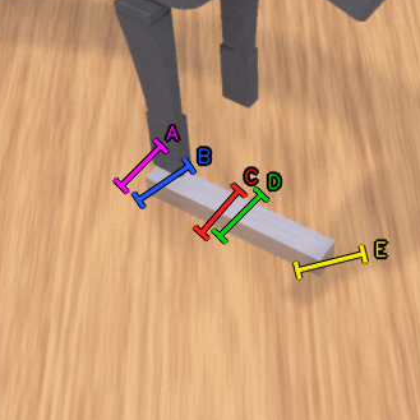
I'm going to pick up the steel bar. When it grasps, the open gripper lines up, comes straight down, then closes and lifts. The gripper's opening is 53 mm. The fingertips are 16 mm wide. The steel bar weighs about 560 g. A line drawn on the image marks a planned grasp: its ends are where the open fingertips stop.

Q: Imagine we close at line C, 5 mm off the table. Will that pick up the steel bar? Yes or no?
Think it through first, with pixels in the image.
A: Open fingertips: (201, 233) and (238, 190)
Way in: clear.
The fingers overlap it by 14 mm from their tips.
Width at the pads: 22 mm
Once gripped, the pads press on it head-on.
Weight: about 560 g
Center of mass: (237, 216), 17 mm horizontally from the middle of where it's gripped
The pads can hold that.
Answer: Yes
